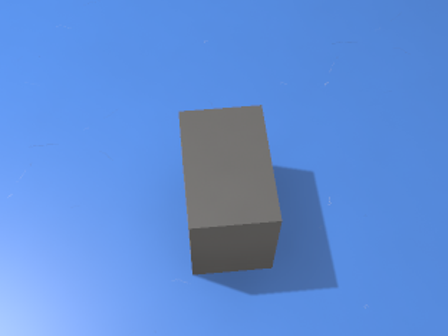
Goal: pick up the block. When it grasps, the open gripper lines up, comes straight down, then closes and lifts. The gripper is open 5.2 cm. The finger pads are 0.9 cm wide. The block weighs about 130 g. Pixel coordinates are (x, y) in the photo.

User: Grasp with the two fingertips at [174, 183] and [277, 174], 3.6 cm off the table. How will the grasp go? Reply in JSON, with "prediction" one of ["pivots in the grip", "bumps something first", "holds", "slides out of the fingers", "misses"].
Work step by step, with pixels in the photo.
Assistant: Way in: clear.
The fingers overlap it by 1.4 cm from their tips.
Width at the pads: 4.1 cm
Once gripped, the pads press on it head-on.
Weight: about 130 g
Center of mass: [226, 191], 0.1 cm horizontally from the middle of where it's gripped
The pads can hold that.
Answer: {"prediction": "holds"}
